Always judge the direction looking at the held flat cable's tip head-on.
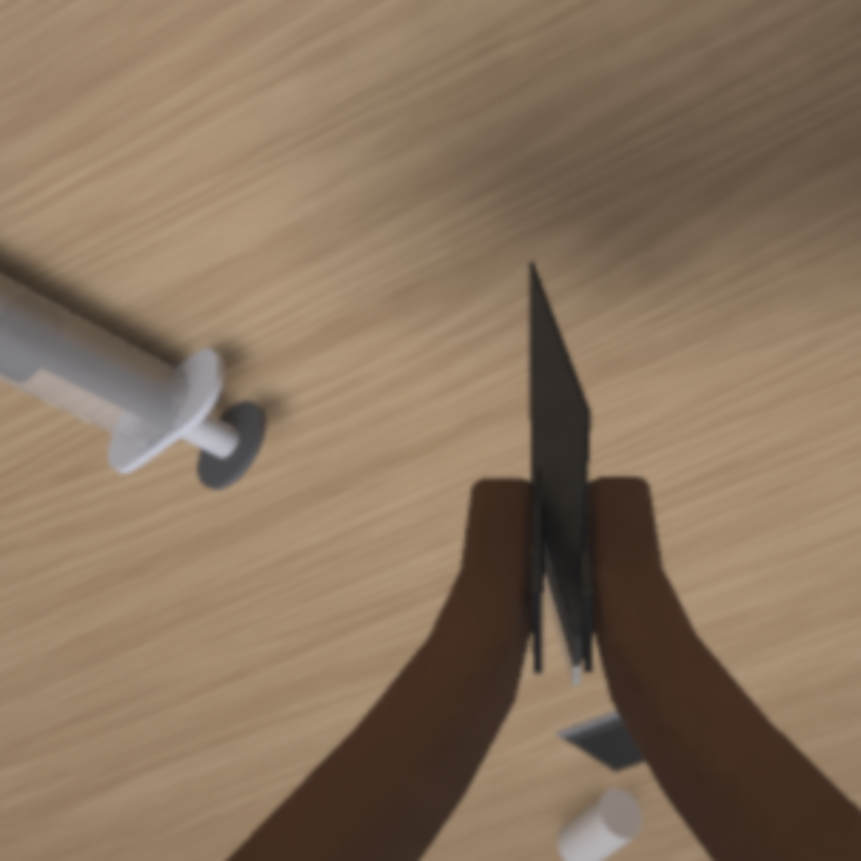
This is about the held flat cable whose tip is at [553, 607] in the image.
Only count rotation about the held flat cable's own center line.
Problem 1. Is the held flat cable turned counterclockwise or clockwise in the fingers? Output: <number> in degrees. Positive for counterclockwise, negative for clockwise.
-14
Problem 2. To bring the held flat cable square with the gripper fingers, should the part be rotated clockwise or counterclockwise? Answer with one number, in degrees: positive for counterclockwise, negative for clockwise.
14
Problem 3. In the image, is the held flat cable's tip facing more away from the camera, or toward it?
away
